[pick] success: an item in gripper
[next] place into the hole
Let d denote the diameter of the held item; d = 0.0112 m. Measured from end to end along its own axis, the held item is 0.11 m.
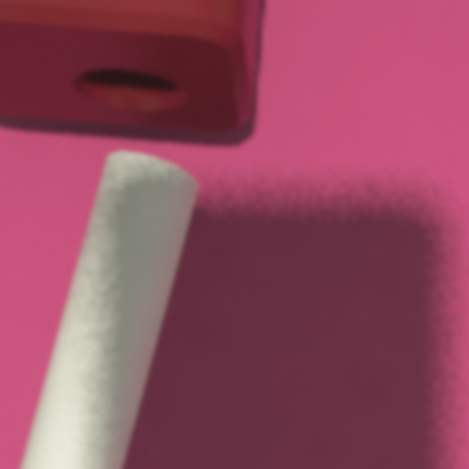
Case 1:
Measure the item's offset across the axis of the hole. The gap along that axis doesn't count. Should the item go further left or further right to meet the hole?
left
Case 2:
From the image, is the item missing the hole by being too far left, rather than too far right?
No
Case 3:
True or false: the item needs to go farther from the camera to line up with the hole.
True
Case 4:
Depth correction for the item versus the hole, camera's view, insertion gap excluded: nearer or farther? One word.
farther
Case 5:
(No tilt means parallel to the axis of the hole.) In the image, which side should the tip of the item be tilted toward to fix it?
Left
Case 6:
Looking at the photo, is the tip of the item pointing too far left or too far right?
It's pointing too far right.
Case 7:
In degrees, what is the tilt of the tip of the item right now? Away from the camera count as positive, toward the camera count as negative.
+3°
